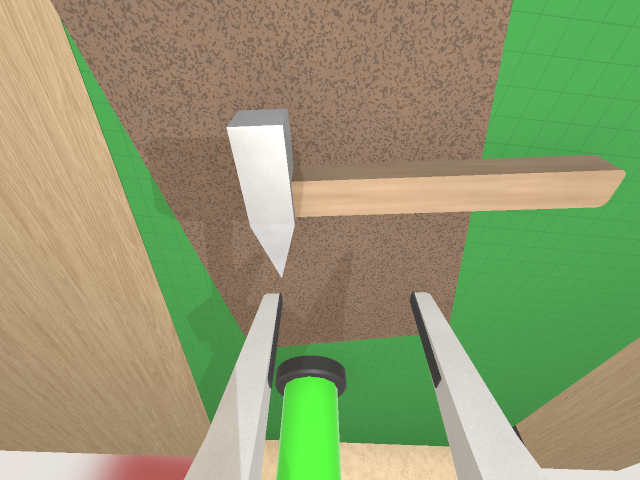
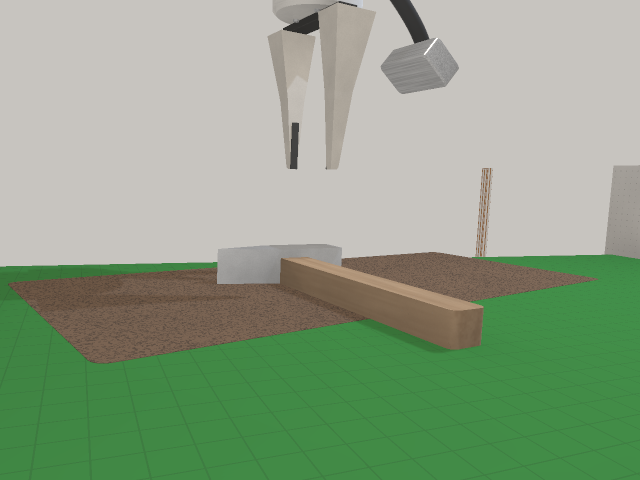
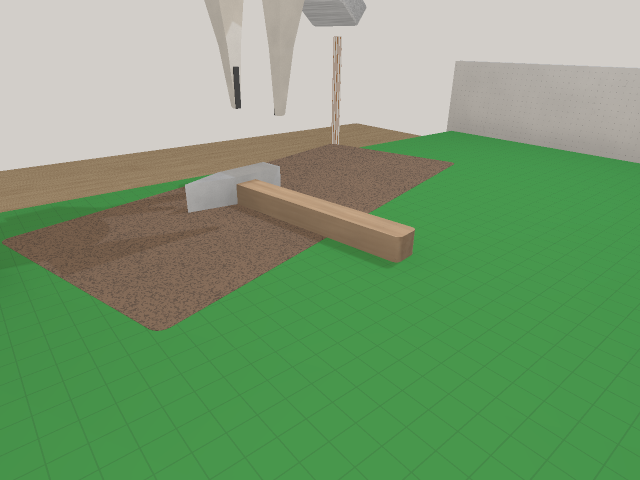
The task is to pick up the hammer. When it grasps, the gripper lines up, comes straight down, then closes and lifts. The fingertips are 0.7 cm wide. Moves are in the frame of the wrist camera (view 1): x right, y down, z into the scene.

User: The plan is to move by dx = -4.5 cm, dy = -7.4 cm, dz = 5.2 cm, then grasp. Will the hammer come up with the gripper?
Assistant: Yes.

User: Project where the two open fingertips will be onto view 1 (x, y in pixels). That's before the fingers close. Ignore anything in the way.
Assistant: (222, 163) and (314, 162)

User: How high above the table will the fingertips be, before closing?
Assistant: 1.2 cm
